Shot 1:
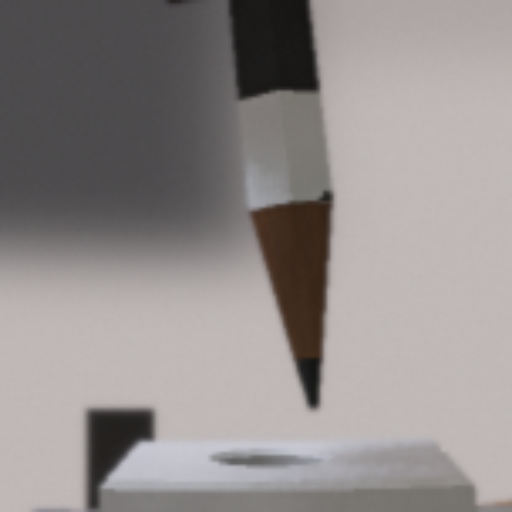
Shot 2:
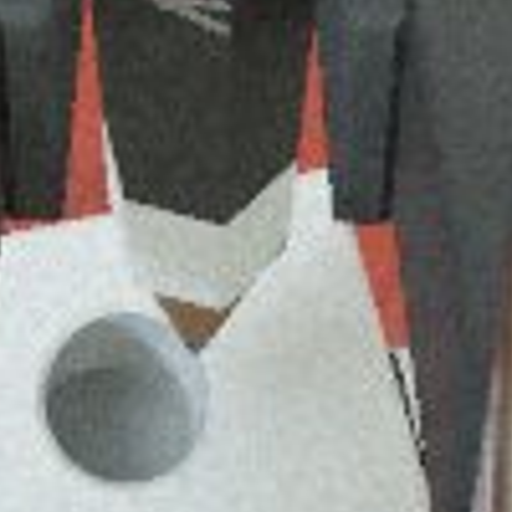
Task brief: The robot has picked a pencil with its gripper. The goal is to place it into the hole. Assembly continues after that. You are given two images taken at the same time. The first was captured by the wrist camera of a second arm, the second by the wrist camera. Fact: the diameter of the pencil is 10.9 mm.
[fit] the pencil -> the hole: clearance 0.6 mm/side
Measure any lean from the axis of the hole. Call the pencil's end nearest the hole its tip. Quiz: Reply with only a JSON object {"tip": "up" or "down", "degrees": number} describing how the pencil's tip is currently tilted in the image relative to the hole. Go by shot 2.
{"tip": "down", "degrees": 7}
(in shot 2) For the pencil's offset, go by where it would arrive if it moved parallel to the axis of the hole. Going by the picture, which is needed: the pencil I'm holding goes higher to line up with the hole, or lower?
lower
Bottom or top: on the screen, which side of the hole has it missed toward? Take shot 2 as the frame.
top
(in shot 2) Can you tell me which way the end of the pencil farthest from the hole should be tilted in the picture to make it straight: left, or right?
Right
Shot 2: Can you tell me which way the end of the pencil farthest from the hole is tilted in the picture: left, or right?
Left
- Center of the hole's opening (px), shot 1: [270, 457]
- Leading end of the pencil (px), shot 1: [314, 409]
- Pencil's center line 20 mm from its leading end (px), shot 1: [294, 233]
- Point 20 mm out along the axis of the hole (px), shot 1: [268, 277]
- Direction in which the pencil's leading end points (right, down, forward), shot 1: [0.11, 0.93, -0.35]
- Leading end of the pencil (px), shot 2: [197, 347]
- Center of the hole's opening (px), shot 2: [128, 394]
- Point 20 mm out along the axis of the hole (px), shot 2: [159, 336]
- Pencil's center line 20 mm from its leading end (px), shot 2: [197, 241]
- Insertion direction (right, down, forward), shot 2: [-0.12, 0.45, 0.89]
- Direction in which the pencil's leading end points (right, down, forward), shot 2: [0.01, 0.55, 0.84]
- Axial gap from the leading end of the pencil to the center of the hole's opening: 5.1 mm
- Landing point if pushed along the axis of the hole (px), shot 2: [188, 361]
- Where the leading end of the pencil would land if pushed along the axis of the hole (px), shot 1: [314, 454]
